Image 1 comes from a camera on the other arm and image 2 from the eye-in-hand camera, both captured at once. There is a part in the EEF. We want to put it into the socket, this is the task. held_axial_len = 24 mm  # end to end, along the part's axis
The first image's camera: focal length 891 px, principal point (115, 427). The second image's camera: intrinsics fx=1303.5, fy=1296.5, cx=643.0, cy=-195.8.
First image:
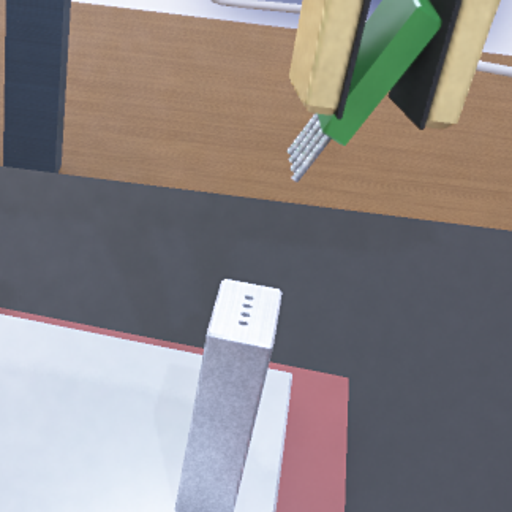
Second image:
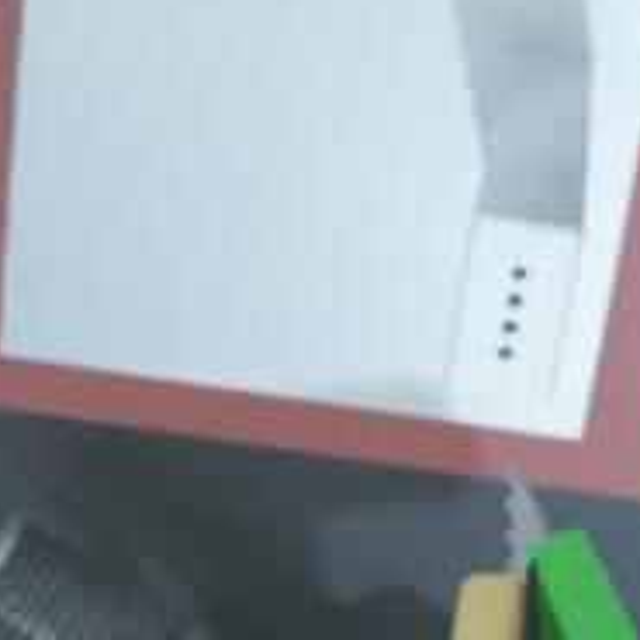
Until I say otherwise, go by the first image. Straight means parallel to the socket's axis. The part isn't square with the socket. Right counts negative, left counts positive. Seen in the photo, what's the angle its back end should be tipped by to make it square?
25.2°
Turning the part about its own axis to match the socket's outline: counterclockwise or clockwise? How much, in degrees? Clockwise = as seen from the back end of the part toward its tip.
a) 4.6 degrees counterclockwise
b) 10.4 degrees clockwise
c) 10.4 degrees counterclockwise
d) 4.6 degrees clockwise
b
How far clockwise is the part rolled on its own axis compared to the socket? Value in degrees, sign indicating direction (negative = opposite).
-10.4
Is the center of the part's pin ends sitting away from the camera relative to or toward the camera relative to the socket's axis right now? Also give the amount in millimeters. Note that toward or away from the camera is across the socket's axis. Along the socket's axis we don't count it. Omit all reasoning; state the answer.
0 mm
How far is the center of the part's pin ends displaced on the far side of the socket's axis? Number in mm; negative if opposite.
0
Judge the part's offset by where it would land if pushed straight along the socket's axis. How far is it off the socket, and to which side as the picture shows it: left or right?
2 mm to the right
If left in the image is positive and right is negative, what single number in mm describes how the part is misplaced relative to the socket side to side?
-2 mm
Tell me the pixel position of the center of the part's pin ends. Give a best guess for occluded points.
(292, 165)
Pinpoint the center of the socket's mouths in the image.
(246, 309)
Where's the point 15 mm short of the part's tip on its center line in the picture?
(370, 64)
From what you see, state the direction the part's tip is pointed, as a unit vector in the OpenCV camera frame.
[-0.50, 0.62, 0.60]
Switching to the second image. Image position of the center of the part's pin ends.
(514, 517)
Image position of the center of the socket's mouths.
(512, 314)
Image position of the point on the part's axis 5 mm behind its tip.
(541, 578)
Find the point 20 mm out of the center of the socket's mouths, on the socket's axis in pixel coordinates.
(486, 502)
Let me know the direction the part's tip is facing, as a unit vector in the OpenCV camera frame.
[-0.43, -0.29, 0.85]
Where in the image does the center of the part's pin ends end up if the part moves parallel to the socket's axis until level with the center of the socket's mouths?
(536, 313)
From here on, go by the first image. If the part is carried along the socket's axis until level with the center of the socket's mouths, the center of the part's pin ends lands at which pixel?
(260, 310)
